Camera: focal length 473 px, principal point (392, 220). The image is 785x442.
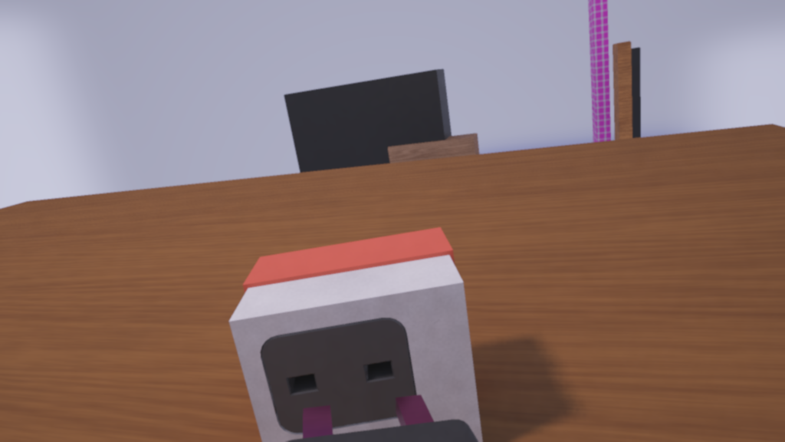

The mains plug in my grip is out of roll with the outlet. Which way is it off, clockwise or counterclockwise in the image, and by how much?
Clockwise, by 8°.

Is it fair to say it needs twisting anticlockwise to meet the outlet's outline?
Yes

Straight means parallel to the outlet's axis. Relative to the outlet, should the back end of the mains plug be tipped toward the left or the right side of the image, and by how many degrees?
Toward the left side, 6 degrees

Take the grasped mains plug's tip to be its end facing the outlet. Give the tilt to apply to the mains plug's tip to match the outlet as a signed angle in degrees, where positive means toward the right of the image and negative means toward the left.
+6°

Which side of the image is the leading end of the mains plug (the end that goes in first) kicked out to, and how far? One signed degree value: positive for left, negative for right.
6°

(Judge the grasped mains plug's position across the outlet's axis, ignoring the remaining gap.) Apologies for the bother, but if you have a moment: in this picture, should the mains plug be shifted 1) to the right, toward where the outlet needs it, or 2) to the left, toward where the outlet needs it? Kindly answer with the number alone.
2

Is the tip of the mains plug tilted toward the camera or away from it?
away

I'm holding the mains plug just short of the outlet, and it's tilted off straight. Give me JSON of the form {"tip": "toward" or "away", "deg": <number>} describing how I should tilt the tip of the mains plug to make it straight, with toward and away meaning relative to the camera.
{"tip": "toward", "deg": 9}

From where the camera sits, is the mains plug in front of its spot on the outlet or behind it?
in front

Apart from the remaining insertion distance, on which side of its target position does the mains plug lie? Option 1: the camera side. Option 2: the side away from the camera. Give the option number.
1
